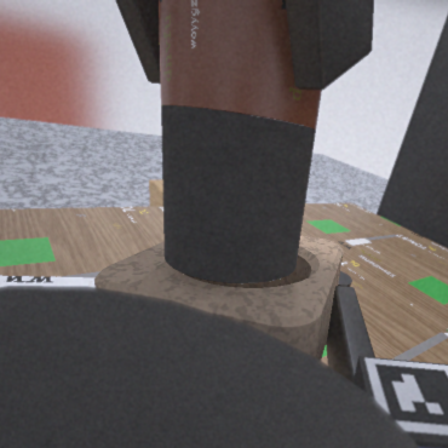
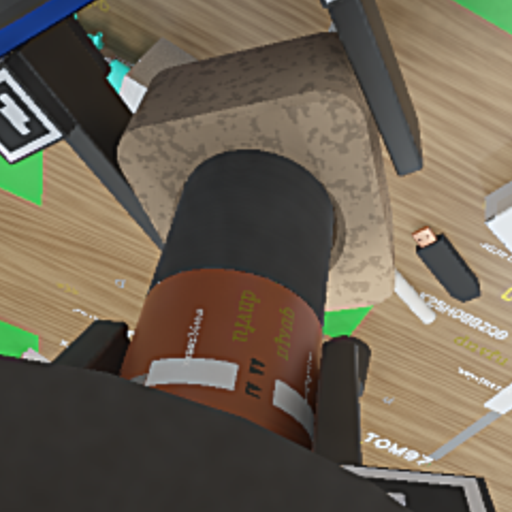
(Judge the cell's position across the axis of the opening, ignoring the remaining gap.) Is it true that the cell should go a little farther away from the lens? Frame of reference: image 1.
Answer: Yes

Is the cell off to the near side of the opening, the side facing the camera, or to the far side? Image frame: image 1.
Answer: near

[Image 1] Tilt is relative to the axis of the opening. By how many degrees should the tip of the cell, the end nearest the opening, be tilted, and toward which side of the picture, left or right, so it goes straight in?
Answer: 3° to the right

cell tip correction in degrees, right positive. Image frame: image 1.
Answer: 3

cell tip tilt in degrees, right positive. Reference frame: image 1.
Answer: -3

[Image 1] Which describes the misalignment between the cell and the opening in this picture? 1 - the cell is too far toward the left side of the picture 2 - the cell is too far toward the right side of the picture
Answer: 1

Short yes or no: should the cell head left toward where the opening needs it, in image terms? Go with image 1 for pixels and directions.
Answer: No

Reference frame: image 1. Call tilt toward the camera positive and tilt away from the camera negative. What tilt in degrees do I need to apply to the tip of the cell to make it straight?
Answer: -2°

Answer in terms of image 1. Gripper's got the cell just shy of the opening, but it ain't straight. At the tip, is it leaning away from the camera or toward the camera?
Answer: Toward

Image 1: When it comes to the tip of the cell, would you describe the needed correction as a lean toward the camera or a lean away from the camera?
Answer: Away
